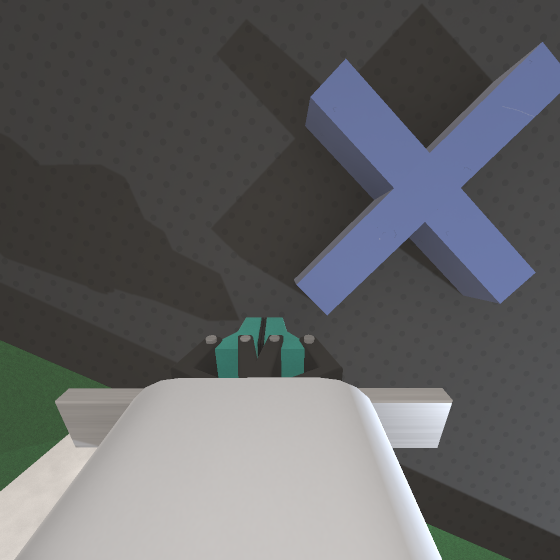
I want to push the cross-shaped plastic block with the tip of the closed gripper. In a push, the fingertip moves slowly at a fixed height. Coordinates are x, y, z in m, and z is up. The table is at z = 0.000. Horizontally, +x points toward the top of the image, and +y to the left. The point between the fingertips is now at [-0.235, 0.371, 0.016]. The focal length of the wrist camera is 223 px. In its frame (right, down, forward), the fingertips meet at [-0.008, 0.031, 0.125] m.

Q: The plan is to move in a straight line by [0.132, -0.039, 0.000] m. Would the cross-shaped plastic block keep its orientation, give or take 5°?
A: No.

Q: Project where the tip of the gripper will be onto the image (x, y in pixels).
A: [343, 77]

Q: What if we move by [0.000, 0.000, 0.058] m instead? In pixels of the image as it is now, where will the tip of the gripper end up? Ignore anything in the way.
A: [250, 405]

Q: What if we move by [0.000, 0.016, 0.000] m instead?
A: [236, 335]

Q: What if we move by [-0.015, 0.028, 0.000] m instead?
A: [216, 360]
